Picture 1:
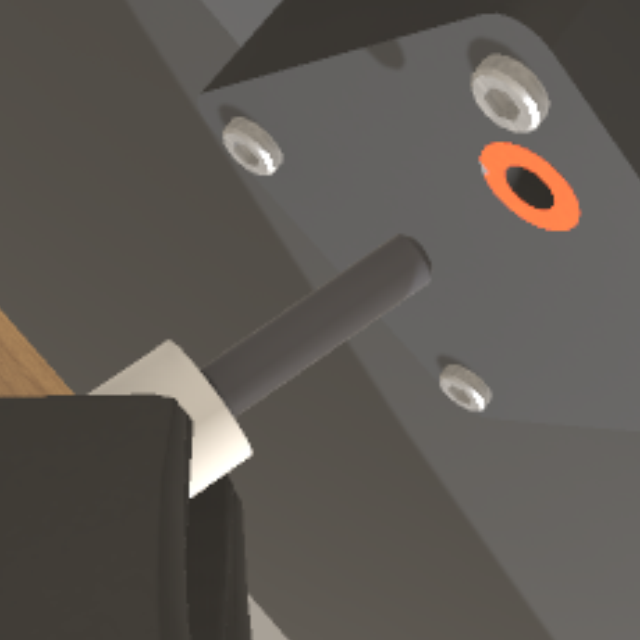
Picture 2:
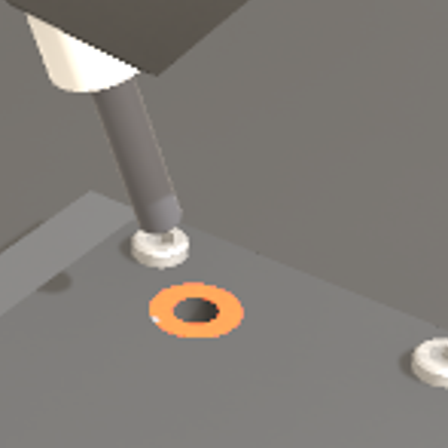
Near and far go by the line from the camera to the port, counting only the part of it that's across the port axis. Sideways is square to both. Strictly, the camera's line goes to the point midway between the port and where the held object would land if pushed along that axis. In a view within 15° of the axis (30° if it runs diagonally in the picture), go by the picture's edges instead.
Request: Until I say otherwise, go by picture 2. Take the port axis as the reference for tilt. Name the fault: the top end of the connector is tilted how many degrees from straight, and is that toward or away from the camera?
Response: 4.9 degrees toward the camera
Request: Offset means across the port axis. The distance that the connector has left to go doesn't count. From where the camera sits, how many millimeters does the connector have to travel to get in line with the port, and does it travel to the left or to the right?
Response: 3.3 mm, to the right
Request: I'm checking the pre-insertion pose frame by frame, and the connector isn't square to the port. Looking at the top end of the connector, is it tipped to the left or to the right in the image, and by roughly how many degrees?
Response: To the left, about 17.6°
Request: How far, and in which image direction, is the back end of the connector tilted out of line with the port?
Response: 17.6° to the left
